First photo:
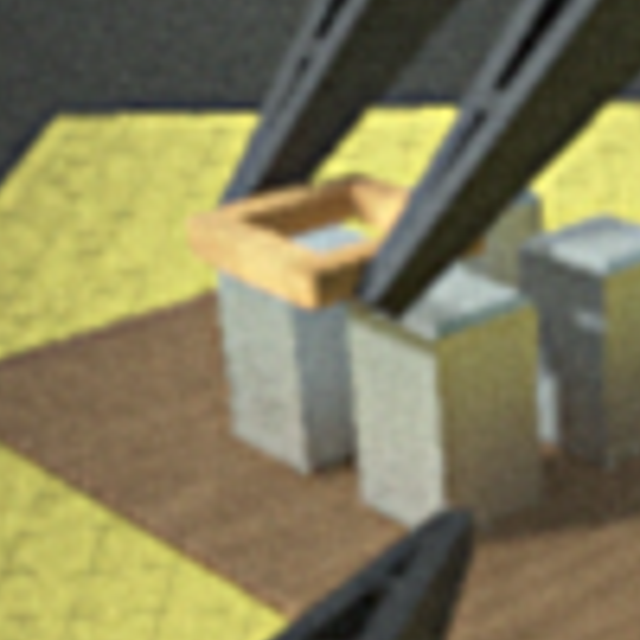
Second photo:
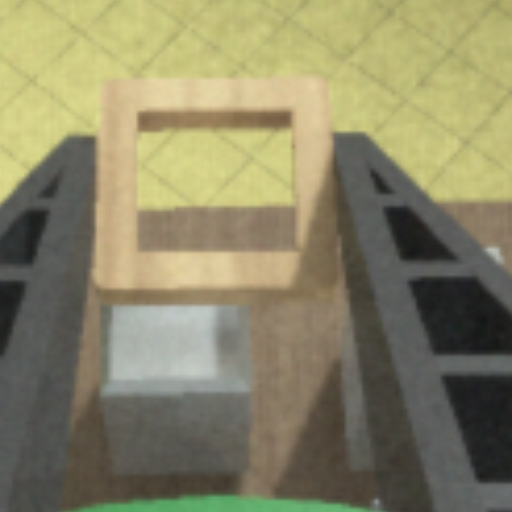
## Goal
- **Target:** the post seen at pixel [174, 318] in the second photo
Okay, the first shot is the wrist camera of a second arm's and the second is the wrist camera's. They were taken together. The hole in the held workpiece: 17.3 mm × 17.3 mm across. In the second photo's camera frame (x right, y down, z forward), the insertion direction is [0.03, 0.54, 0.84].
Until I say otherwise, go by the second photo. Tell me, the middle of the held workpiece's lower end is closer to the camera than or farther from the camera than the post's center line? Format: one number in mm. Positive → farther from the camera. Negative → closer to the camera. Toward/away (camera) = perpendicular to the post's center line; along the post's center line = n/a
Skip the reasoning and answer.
11.0
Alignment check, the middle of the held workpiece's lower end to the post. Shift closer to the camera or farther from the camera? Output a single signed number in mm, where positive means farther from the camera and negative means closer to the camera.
-11.0
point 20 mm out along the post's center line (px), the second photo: (169, 239)
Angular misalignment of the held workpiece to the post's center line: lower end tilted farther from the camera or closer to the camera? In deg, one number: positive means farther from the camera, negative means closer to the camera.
0
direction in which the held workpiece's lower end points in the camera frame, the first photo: [-0.01, 0.91, 0.42]
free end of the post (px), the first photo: (440, 294)
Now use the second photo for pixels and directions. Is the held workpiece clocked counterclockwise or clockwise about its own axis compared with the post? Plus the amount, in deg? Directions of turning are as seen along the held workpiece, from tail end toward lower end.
clockwise, 1°
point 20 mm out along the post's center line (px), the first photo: (431, 137)
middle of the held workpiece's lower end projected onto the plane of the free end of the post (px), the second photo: (216, 226)
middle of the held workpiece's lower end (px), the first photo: (339, 255)
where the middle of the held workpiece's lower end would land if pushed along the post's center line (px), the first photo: (344, 308)
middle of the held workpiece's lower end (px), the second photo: (215, 198)
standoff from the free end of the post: 6.9 mm
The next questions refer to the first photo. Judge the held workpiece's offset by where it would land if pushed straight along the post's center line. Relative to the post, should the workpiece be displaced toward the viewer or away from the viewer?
Away from the viewer
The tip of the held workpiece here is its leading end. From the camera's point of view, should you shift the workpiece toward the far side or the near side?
The far side
